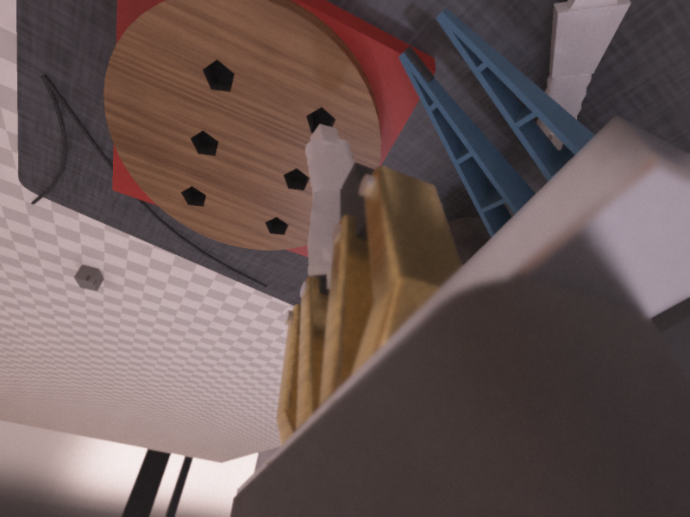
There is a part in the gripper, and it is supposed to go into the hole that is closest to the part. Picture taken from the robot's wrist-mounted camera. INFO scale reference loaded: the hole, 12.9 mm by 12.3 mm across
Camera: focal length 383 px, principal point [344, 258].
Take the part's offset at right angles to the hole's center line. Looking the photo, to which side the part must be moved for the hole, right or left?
Left

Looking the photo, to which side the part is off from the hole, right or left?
Right

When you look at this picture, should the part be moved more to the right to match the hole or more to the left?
left

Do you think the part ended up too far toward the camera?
Yes

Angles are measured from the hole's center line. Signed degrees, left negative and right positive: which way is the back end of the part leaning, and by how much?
+11°

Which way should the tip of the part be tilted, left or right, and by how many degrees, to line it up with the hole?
Right, 11 degrees

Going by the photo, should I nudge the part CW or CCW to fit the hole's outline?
Nudge it 23° CW.

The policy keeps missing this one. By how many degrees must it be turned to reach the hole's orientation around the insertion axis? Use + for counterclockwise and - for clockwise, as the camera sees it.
-23°

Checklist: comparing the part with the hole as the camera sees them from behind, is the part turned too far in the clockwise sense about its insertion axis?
No
